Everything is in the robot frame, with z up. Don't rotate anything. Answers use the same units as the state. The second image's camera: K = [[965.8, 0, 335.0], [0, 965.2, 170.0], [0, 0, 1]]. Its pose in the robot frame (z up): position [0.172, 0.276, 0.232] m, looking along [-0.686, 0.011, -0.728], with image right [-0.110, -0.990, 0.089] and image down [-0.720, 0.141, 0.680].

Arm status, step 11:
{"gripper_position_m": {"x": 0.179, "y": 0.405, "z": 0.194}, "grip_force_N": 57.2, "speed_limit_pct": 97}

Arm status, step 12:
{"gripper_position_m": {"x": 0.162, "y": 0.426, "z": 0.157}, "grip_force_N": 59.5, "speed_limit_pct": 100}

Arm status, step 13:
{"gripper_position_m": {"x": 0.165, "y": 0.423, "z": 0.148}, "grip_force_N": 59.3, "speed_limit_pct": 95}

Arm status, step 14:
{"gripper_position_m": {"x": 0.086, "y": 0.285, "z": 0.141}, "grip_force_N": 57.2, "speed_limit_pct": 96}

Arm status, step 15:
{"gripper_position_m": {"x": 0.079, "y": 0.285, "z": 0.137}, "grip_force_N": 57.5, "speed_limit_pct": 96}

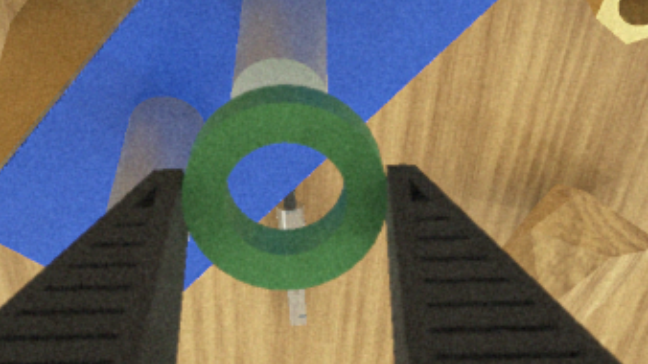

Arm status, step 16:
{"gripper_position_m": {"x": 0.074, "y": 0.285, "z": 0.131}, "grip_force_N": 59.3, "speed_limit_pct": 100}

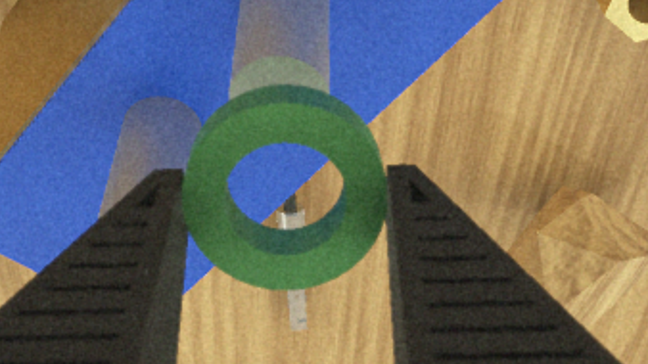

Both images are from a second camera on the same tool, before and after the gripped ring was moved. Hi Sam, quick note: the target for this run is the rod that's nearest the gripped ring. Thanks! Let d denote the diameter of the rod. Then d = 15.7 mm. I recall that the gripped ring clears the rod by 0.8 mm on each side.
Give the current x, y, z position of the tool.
{"x": 0.074, "y": 0.285, "z": 0.131}
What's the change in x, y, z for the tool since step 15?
{"x": -0.005, "y": 0.000, "z": -0.006}
